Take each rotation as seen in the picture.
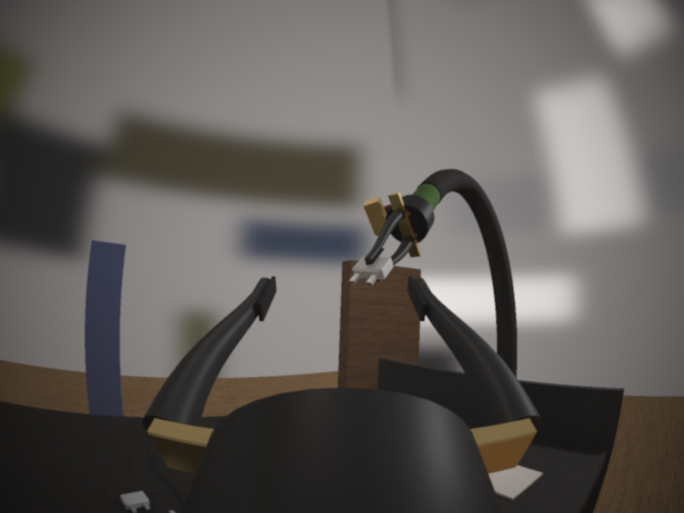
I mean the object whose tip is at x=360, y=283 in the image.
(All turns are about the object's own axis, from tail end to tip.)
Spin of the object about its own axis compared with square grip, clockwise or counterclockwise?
Clockwise
